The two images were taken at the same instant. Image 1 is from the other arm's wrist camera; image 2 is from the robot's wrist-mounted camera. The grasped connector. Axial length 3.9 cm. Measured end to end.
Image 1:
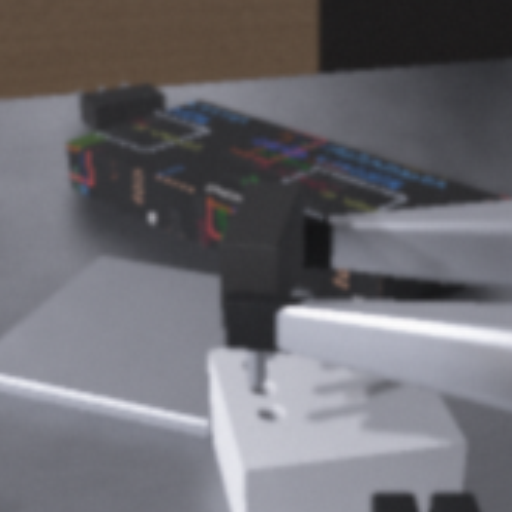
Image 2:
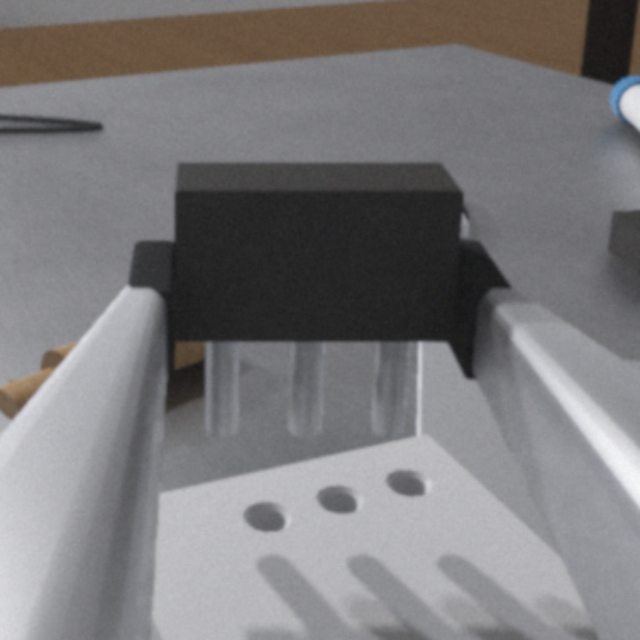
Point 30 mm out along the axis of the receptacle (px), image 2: (348, 318)
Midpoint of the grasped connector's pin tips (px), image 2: (304, 428)

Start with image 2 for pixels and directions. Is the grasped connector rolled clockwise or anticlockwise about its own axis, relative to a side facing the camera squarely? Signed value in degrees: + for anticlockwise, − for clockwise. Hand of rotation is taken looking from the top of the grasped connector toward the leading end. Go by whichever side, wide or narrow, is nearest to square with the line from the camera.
6.6
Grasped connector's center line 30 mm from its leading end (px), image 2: (311, 235)
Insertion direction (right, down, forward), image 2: [0.00, 0.95, 0.31]

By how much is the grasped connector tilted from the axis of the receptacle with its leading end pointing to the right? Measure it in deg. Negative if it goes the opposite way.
0.0
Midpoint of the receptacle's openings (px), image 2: (339, 499)
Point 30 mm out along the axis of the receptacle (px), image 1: (261, 284)
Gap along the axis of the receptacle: 13.4 mm

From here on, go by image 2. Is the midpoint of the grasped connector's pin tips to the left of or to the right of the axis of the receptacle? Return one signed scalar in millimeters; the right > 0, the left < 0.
-5.6

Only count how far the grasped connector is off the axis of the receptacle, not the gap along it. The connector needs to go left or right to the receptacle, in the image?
Right

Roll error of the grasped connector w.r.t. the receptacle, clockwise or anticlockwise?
Clockwise

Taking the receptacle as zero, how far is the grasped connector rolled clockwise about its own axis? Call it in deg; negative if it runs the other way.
20.7
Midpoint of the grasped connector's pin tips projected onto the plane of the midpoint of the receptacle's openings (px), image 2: (302, 507)

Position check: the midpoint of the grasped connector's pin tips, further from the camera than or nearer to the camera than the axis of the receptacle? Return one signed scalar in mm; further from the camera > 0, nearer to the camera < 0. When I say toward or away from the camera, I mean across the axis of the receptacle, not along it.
-2.8
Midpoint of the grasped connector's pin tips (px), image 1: (265, 356)
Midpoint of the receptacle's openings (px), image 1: (263, 388)
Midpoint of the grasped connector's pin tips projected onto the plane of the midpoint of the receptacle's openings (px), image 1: (266, 401)
